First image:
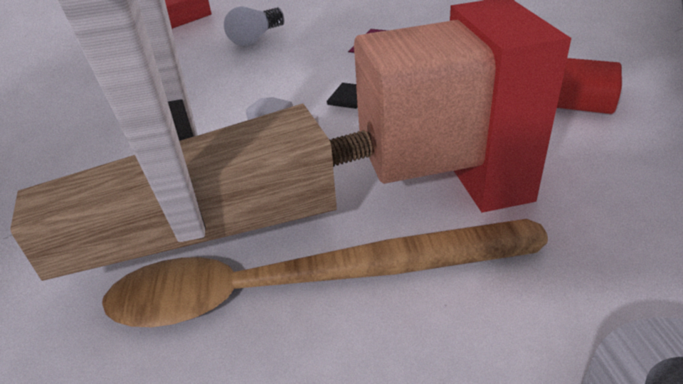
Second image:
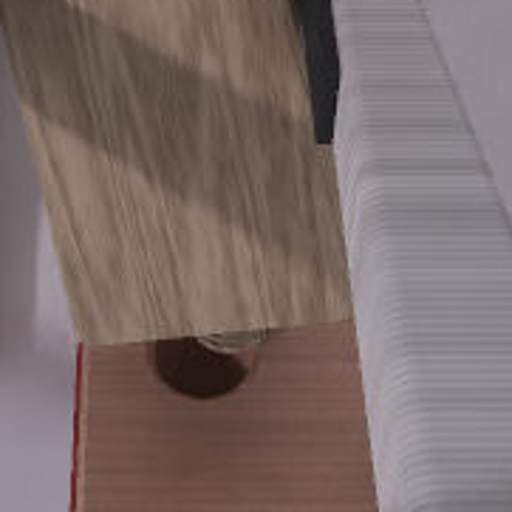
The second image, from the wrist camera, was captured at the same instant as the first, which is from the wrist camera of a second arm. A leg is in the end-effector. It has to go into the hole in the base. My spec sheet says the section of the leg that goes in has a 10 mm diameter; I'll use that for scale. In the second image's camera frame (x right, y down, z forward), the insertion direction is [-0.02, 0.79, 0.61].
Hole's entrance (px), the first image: (371, 139)
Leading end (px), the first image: (367, 143)
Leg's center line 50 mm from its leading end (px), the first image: (228, 181)
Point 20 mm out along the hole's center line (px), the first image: (314, 149)
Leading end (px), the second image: (232, 318)
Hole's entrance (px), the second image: (202, 350)
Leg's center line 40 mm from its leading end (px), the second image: (180, 77)
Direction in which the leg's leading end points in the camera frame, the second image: [0.15, 0.77, 0.62]
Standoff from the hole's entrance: 0.9 mm
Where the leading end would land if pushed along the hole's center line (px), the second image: (232, 322)
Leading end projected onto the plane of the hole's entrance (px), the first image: (369, 142)
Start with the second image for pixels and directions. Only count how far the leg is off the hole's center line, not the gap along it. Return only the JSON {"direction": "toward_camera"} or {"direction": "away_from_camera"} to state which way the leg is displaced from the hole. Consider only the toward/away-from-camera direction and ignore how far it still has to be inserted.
{"direction": "away_from_camera"}
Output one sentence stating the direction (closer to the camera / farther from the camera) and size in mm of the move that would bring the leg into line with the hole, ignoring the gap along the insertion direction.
Move it 3.9 mm closer to the camera.
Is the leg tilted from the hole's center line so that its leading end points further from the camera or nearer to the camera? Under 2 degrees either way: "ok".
ok
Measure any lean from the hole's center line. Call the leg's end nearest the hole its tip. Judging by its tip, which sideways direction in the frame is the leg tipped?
Right
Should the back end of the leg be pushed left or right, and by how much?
Right, 9°
